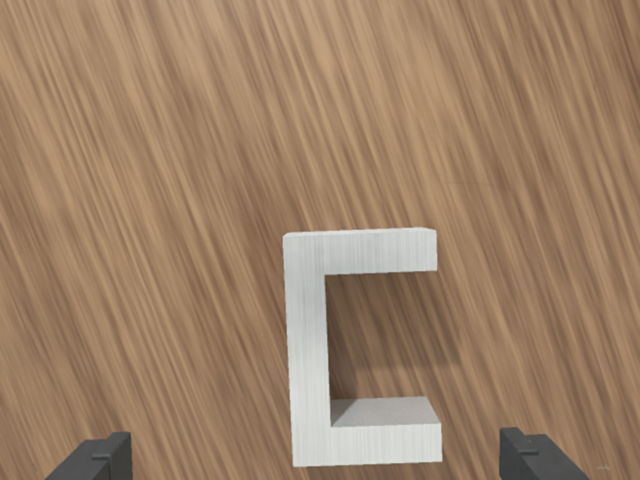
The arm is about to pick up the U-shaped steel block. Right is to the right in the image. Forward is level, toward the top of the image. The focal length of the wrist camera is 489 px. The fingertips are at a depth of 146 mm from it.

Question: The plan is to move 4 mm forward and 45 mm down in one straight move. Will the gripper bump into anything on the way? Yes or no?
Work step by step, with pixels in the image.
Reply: Path of the gripper's tip: [315, 453] to [317, 386]
Height above the table: 74 mm to 29 mm
Nothing is in the way.
Answer: No

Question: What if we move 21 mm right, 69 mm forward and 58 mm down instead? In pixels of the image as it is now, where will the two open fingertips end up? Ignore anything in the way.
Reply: [235, 219] and [502, 215]

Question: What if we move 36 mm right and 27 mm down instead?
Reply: [265, 417] and [574, 413]

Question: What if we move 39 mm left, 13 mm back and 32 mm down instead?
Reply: [62, 444] and [359, 441]

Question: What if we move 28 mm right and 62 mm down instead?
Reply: [255, 381] and [512, 378]

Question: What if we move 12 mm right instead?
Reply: [174, 456] and [540, 451]

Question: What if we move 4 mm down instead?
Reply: [137, 451] and [494, 447]
